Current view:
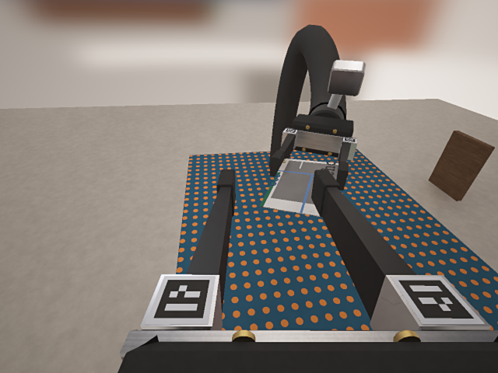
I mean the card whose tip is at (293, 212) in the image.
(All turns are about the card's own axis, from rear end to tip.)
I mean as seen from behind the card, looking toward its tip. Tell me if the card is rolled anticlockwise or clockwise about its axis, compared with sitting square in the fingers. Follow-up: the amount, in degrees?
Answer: clockwise, 5.6°
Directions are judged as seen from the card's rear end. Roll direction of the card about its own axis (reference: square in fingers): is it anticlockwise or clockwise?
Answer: clockwise
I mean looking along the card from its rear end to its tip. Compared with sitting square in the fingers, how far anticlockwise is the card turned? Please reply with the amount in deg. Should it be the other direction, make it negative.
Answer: -5.6
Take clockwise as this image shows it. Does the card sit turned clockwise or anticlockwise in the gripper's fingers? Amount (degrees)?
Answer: anticlockwise, 5.6°
